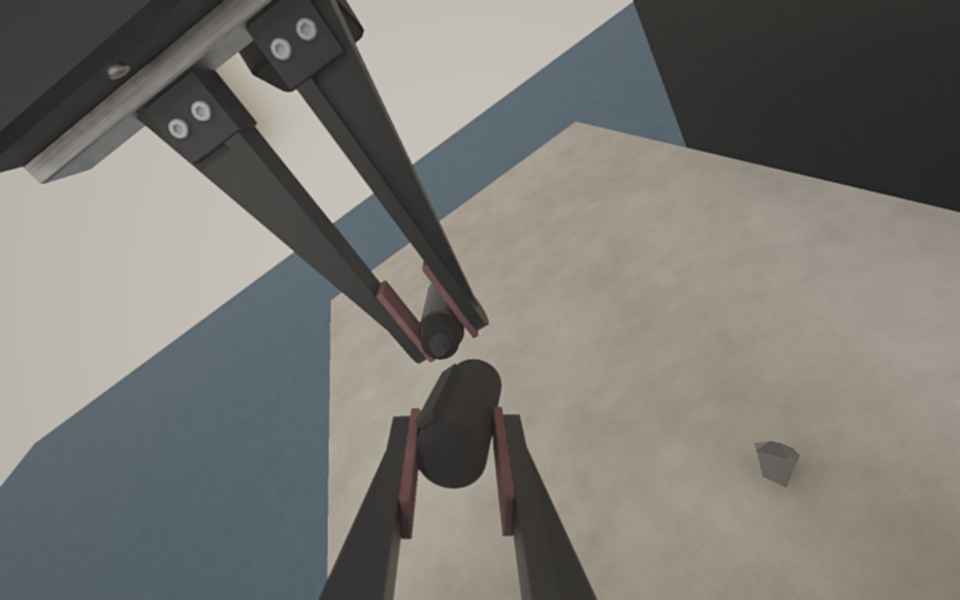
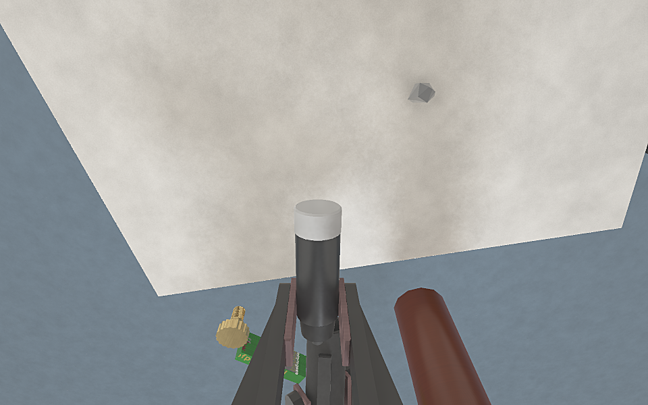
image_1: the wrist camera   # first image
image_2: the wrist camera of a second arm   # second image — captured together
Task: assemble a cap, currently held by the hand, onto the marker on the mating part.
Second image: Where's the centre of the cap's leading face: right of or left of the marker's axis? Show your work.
Leading end at (327, 323), marker at (317, 341)
Gap along the axis ≈ 3.5 mm
Pushed straight on, it lands at (327, 316)
Its miss has a component of 9.5 px right
Scale that way ≈ 2.51 px/mm
Offset = 9.5 / 2.51 = 3.8 mm
Answer: Right

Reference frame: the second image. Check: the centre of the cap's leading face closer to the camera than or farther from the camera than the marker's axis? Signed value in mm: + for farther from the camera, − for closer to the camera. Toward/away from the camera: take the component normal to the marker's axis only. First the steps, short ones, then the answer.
The second image: leading end at (327, 323), marker at (317, 341)
The first image: leading end at (474, 384), marker at (438, 350)
Let g be the gap along the axis, d the offset away from the second image's camera, and s the offset to the right in the second image
s ≈ 3.8 mm
In the second image it looks -6.8 mm out along the axis: 0.75 g - 0.66 d + 0.01 s = -6.8
In the first image it looks 8.8 mm out along the axis: 0.49 g + 0.65 d - 0.58 s = 8.8
Solving: g = 3.5 mm, d = 14.3 mm
Answer: +14.3

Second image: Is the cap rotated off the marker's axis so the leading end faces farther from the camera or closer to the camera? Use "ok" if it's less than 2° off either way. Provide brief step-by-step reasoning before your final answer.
Leading end at (327, 323)
30 mm back along its center line: (325, 390)
If it were straight, that would be at (326, 378)
The difference has a component of 12.5 px closer to the camera
At about 1.91 px/mm, that's 12.5 / 1.91 = 6.5 mm
Its tail end leans asin(6.5 / 30) = 13° that way, so its leading end points farther from the camera
Answer: Farther
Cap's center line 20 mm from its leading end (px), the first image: (464, 413)
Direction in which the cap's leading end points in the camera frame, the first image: [0.13, -0.23, 0.97]
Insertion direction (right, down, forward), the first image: [-0.01, -0.39, 0.92]
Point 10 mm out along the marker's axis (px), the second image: (317, 362)
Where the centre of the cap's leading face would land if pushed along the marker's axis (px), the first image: (474, 378)

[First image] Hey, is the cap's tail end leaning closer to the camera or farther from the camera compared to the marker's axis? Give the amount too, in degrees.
9° closer
